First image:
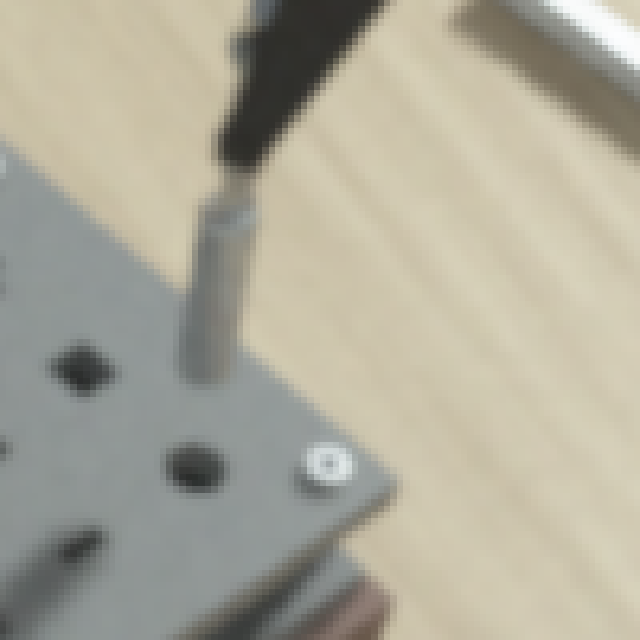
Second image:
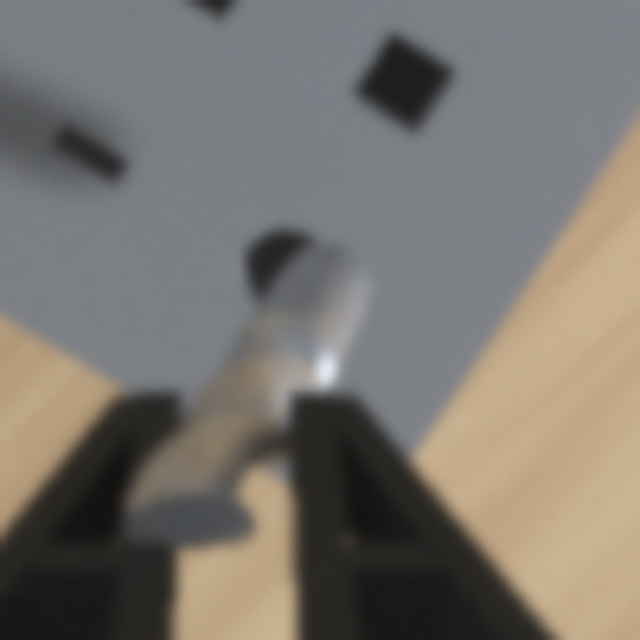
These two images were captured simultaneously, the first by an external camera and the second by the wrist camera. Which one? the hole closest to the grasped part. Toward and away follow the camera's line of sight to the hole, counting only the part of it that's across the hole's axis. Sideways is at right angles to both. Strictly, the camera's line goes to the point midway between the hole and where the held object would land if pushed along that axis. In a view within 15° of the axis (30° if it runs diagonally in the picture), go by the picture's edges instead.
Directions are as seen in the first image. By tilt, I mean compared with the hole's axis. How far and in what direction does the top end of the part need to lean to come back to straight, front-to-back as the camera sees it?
7° away from the camera

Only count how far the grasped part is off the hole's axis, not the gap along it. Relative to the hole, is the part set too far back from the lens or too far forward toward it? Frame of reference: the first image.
Too far back from the lens, 3.0 mm.

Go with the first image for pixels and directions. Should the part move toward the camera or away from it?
toward

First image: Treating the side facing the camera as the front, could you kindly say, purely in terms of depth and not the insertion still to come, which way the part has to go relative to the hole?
Toward the front

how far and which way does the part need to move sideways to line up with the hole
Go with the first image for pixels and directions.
2.3 mm right

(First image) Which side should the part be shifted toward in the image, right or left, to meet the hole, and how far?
Right, 2.3 mm

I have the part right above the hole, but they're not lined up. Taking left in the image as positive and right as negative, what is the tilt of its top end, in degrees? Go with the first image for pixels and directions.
5°

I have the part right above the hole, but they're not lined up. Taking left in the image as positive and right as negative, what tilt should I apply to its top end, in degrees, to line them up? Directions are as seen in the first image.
-5°

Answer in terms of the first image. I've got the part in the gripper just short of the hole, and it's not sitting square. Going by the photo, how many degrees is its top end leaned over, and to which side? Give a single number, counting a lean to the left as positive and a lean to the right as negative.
5°
